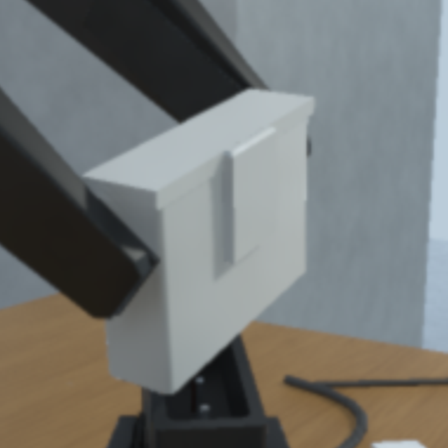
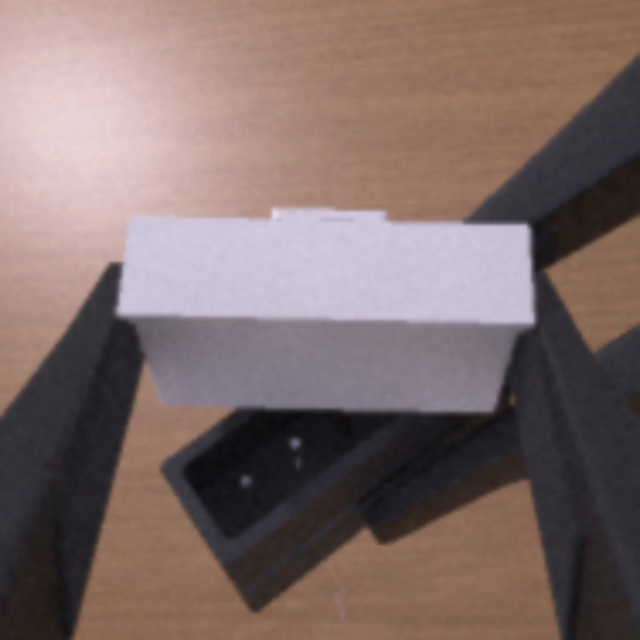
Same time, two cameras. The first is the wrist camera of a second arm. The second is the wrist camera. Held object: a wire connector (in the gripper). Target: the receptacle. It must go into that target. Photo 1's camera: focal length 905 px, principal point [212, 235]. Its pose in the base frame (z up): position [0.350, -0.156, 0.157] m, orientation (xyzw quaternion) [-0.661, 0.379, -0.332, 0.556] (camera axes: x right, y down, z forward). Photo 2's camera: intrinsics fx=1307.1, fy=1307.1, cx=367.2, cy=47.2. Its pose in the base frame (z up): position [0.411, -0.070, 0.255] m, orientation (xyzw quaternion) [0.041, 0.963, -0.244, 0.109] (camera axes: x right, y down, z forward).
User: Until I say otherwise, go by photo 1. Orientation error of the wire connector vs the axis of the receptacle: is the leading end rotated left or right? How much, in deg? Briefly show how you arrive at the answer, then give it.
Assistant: Leading end at [216, 319]
20 mm back along its center line: [211, 164]
If it were straight, that would be at [220, 161]
The difference has a component of 8.9 px left
At about 8.83 px/mm, that's 8.9 / 8.83 = 1.0 mm
Its tail end leans asin(1.0 / 20) = 3° that way, so its leading end points right
Answer: 3° right

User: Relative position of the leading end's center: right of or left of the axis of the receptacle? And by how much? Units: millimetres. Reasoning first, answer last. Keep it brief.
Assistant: Leading end at [216, 319], receptacle at [195, 344]
Gap along the axis ≈ 3.6 mm
Pushed straight in, it lands at [215, 345]
Its miss has a component of 20.7 px right
Scale that way ≈ 8.11 px/mm
Offset = 20.7 / 8.11 = 2.6 mm
Answer: 2.6 mm right

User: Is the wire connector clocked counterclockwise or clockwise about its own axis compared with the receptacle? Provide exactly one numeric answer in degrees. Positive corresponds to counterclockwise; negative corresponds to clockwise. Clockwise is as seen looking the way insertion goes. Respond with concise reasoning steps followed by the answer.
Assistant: Across its leading end, its midline runs from [187, 311] to [246, 327]
Matched to the receptacle, that would run from [181, 322] to [250, 316]
So it's rolled about 38° clockwise
Answer: -38

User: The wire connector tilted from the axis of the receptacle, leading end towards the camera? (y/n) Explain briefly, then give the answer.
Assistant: Leading end at [216, 319]
20 mm back along its center line: [211, 164]
If it were straight, that would be at [220, 161]
The difference has a component of 3.2 px towards the camera
At about 2.53 px/mm, that's 3.2 / 2.53 = 1.3 mm
Its tail end leans asin(1.3 / 20) = 4° that way, so its leading end points away from the camera
Answer: no
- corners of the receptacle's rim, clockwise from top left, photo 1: [151, 289], [215, 287], [252, 417], [167, 421]
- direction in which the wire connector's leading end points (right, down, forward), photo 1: [0.03, 0.91, 0.42]
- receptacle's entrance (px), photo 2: [342, 402]
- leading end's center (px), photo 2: [327, 368]
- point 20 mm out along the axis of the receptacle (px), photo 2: [326, 325]
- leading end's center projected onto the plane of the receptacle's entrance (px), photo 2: [330, 380]

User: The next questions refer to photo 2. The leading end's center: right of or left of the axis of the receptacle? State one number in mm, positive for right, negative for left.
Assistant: -0.7

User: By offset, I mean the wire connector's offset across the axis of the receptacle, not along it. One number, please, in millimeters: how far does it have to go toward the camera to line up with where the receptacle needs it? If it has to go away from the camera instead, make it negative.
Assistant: +2.5 mm
